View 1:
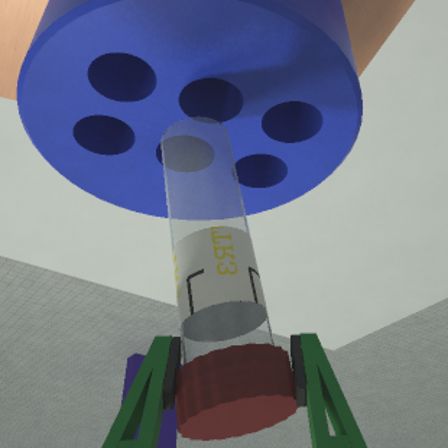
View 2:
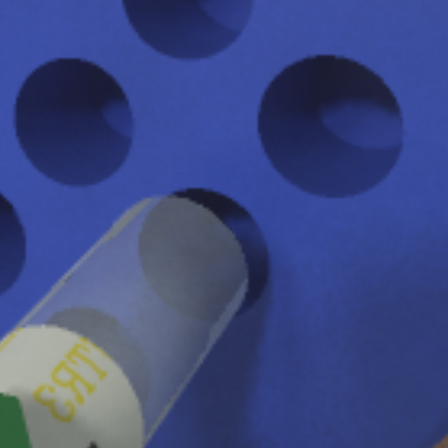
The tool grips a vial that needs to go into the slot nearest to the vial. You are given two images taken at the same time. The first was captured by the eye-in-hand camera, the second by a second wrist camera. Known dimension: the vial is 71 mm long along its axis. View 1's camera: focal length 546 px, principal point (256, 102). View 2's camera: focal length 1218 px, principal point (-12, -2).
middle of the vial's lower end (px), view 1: (194, 137)
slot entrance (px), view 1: (211, 101)
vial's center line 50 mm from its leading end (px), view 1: (222, 310)
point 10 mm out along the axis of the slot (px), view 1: (209, 126)
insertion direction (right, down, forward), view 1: [-0.02, -0.71, 0.70]
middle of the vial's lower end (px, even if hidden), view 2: (181, 259)
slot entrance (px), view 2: (202, 255)
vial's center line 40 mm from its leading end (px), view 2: (41, 431)
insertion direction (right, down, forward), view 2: [0.46, -0.10, 0.88]
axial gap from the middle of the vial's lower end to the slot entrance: 14.2 mm
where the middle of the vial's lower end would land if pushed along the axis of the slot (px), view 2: (213, 230)
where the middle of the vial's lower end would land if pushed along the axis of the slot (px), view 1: (197, 101)

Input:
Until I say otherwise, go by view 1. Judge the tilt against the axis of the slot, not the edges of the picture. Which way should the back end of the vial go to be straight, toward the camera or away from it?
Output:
Away from the camera, by 2°.

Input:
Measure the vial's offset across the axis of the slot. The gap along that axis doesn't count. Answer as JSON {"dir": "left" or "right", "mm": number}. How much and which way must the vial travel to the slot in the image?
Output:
{"dir": "right", "mm": 4.1}

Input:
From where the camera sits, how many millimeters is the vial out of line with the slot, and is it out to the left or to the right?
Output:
4.1 mm, to the left

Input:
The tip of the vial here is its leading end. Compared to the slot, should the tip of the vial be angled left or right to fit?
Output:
Right.

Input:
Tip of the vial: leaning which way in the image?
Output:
Left
